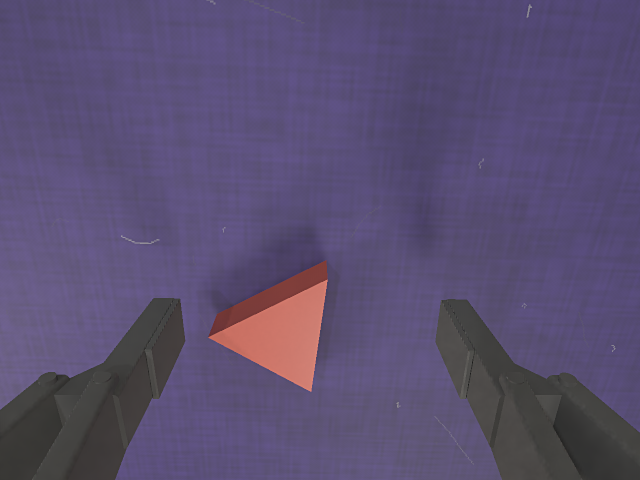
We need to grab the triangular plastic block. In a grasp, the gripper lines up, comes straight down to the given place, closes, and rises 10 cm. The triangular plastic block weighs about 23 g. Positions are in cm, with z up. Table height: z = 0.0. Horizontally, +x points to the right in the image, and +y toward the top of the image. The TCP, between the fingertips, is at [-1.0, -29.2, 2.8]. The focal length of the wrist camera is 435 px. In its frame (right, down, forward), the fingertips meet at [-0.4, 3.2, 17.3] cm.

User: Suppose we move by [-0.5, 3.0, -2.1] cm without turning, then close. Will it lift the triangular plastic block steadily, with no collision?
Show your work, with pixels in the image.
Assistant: Open fingertips: [175, 231] and [418, 233]
Their height above the table: 0.8 cm
Way in: clear.
Between the pads: nothing. They close 0.6 cm to the side of it.
Answer: No
